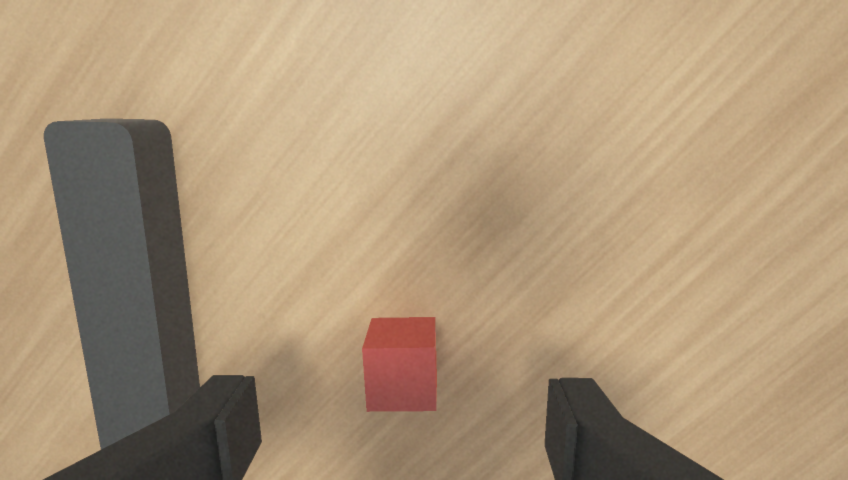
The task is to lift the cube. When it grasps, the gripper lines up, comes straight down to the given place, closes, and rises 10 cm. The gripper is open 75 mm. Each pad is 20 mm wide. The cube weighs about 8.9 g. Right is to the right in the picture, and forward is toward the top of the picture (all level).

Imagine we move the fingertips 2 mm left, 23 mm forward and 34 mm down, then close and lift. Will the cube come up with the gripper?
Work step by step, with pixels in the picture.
Open fingertips: (285, 282) and (523, 282)
Their height above the table: 6 mm
Way in: clear.
Between the pads: nothing. They close 5 mm to the side of it.
Answer: No
